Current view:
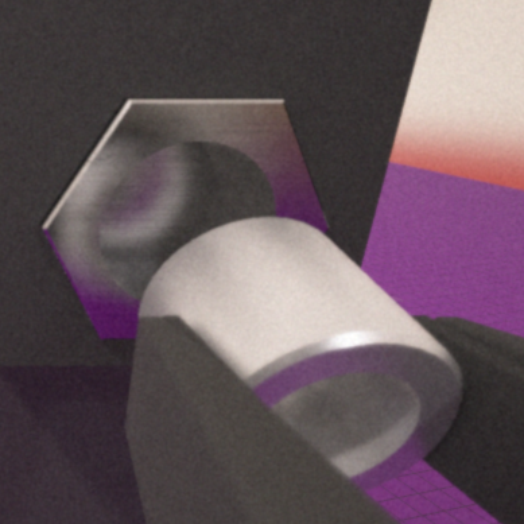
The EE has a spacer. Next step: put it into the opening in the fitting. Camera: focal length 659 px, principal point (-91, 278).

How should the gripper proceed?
Swing the spacer's back end 13 deg toward the top of the picture, pivoting on its leading end. Move the spacer 1 mm left and 5 mm toward the top of the picture. Then guide it straight in.
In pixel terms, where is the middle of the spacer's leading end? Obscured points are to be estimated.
(237, 303)
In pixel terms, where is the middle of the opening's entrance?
(187, 228)
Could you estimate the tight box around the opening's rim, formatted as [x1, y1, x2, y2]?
[100, 142, 275, 307]
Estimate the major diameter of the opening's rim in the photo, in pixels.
184 px
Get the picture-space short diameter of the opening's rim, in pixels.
156 px
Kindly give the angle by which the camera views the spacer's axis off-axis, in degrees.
45 deg
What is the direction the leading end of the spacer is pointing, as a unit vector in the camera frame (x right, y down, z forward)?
[-0.02, -0.57, 0.82]
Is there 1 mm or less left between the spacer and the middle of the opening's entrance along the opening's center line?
no
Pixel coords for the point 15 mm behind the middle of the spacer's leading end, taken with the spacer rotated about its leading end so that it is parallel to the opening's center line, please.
(305, 361)
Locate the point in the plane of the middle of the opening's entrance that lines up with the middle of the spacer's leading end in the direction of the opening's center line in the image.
(187, 260)
